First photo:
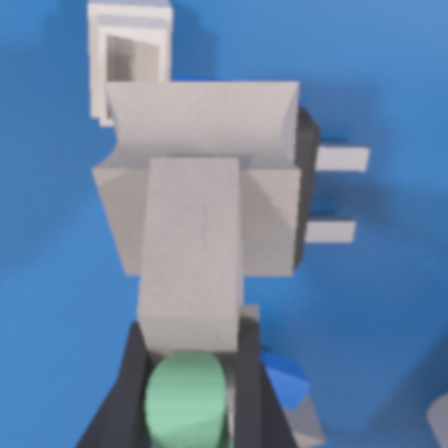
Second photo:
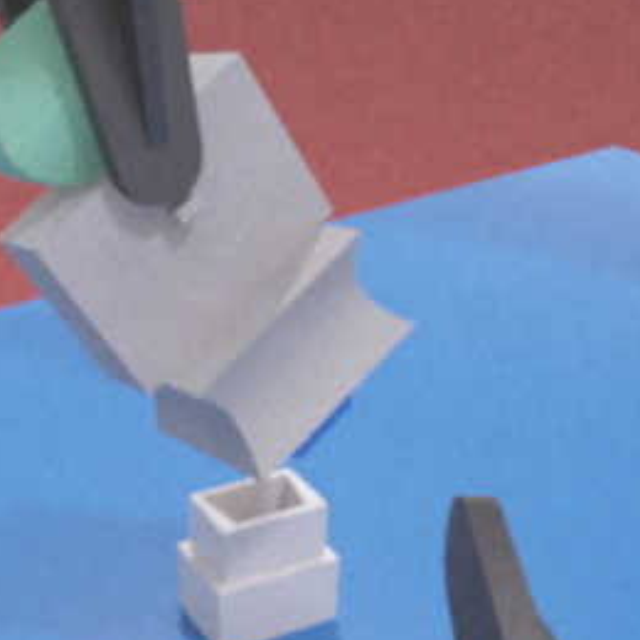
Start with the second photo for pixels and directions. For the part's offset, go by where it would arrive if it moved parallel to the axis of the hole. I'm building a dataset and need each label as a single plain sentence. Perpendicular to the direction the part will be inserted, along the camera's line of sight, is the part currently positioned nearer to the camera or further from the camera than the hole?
It is positioned nearer to the camera.

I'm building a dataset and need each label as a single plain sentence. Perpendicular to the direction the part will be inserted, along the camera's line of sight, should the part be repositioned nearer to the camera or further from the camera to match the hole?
It should be repositioned further from the camera.

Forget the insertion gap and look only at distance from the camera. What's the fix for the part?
Move it away from the camera.

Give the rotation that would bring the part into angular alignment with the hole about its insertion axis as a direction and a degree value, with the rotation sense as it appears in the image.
clockwise 8.3 deg

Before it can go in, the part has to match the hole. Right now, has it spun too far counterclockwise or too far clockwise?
counterclockwise

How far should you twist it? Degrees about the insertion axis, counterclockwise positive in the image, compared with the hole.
-8.3

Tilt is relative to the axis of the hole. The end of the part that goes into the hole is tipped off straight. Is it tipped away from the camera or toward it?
away

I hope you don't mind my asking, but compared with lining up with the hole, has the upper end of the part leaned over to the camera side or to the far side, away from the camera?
Camera side

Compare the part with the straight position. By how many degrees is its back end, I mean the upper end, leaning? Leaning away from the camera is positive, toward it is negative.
-10.4°

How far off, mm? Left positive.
-8.9 mm

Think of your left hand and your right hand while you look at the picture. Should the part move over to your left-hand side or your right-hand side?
It should move over to the left-hand side.

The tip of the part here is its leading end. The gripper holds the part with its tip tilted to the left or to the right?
The tip is tilted to the right.

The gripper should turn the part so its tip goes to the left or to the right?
So the tip goes to the left.

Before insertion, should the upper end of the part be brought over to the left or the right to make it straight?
right
